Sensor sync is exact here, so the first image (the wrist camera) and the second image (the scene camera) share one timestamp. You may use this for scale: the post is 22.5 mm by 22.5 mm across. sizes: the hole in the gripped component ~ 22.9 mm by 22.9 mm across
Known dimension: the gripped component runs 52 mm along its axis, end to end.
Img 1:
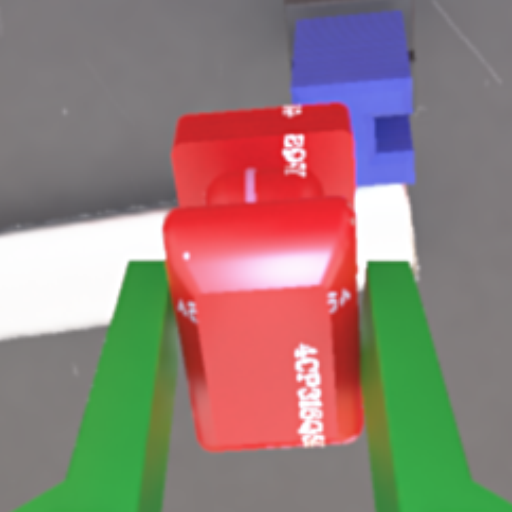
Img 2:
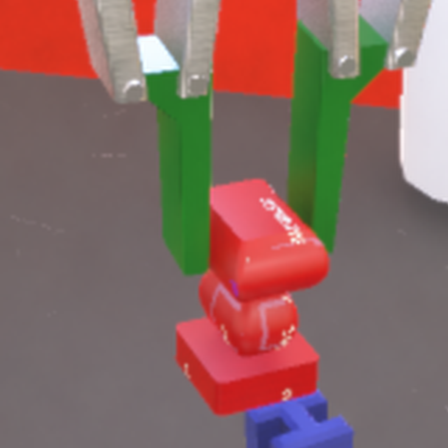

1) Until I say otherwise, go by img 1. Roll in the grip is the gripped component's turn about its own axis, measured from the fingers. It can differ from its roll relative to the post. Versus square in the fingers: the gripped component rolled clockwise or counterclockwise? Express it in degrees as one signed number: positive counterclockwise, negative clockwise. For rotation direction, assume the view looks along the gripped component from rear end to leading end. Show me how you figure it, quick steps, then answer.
Across its leading end, its midline runs from (186, 190) to (352, 177)
Square in the fingers, that would run from (185, 184) to (352, 184)
So it's rolled about 5° counterclockwise
Final answer: 5
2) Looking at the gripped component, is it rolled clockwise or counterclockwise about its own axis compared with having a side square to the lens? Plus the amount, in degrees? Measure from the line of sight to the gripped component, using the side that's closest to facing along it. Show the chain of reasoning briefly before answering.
Across its leading end, its midline runs from (186, 190) to (352, 177)
Square to the camera, that would run from (185, 184) to (352, 184)
So it's rolled about 5° counterclockwise
Final answer: Counterclockwise, 5 deg
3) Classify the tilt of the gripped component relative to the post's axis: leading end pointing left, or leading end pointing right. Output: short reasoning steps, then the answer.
Leading end at (269, 184)
50 mm back along its center line: (269, 362)
If it were straight, that would be at (250, 364)
The difference has a component of 19.3 px right
At about 7.14 px/mm, that's 19.3 / 7.14 = 2.7 mm
Its rear end leans asin(2.7 / 50) = 3° that way, so its leading end points left
Final answer: Left
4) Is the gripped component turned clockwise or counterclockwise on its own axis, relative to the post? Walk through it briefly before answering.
Across its leading end, its midline runs from (186, 190) to (352, 177)
Matched to the post, that would run from (187, 192) to (352, 175)
So it's rolled about 2° clockwise
Final answer: Clockwise
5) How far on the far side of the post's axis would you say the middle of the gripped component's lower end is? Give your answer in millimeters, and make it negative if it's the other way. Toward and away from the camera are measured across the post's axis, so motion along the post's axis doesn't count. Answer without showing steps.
-0.2
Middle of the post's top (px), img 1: (354, 141)
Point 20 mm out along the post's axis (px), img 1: (356, 194)
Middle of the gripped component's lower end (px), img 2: (245, 375)
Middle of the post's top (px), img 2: (298, 415)
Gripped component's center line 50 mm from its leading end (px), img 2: (251, 214)
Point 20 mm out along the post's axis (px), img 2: (299, 357)
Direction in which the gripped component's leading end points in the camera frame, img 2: [-0.03, 0.81, 0.58]
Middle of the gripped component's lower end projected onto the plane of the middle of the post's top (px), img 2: (246, 427)
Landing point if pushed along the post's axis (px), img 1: (274, 137)
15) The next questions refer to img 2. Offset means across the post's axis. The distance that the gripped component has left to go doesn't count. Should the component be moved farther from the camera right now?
Yes
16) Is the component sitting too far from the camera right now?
No
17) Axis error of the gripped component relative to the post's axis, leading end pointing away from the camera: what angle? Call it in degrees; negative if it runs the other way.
-2
